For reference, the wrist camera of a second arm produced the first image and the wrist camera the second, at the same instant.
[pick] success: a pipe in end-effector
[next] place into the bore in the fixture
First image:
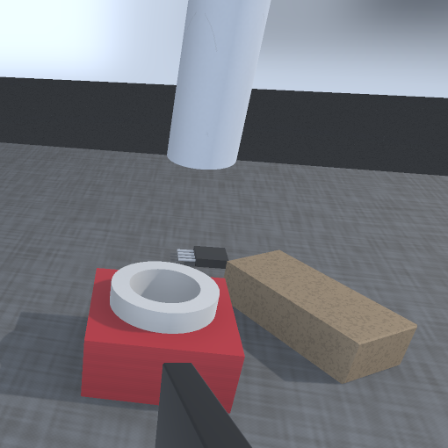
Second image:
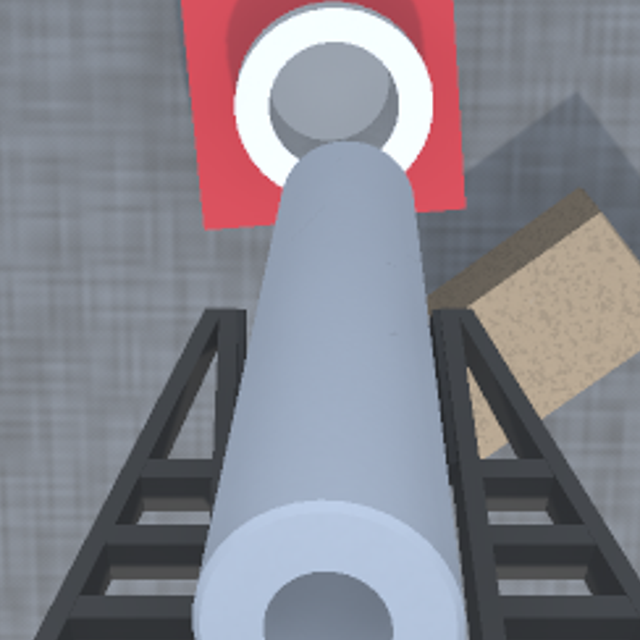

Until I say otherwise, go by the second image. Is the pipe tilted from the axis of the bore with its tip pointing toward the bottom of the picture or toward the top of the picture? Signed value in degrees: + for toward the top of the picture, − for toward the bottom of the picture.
0
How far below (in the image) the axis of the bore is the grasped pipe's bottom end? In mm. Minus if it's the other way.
5.1
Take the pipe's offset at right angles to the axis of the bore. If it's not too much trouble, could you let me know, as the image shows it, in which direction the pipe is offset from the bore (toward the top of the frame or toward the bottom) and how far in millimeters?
Toward the bottom of the frame, 5.1 mm
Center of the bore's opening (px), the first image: x=164, y=285
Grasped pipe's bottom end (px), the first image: x=201, y=157
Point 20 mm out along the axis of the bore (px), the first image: x=172, y=232
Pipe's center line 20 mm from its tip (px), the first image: x=213, y=87
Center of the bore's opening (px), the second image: x=334, y=106
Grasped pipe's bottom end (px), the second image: x=347, y=205
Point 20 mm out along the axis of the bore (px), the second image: x=339, y=132
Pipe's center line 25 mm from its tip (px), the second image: x=344, y=263
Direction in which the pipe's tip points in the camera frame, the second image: [0.07, -0.20, 0.98]
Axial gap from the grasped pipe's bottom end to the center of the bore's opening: 45.2 mm
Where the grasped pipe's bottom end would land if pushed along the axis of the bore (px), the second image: x=333, y=132
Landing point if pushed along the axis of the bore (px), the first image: x=179, y=287
